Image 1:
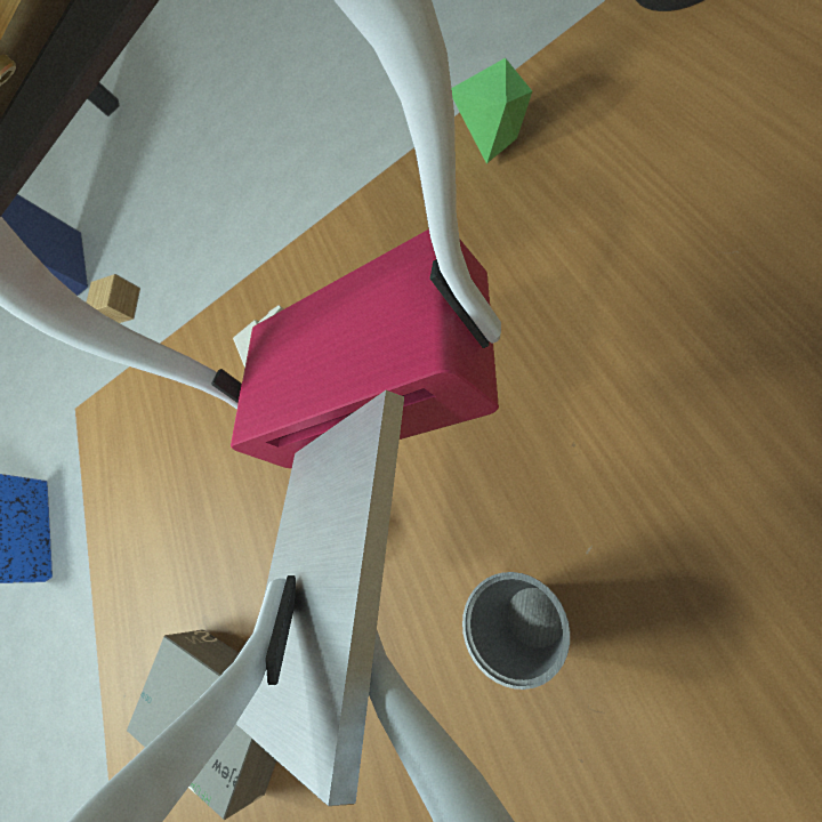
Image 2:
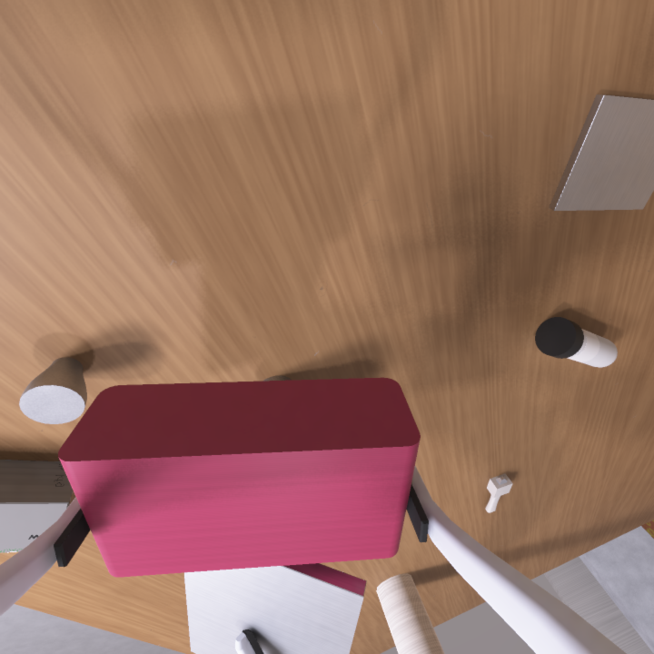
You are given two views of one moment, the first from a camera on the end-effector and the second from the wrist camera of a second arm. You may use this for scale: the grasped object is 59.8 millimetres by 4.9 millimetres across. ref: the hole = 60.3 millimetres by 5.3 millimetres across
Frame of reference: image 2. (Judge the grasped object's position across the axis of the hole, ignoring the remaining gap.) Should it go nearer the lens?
No
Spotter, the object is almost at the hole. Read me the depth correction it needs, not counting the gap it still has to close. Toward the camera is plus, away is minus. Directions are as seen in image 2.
-1.3 mm
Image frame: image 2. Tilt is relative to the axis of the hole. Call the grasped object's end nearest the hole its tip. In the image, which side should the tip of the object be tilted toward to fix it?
Left
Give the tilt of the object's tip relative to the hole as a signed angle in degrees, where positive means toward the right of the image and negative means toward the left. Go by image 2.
+5°
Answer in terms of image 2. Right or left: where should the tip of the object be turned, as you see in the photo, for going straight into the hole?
left
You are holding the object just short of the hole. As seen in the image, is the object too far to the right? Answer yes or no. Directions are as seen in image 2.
Yes
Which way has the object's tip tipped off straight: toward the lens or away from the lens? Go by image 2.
Away from the lens, by 2°.
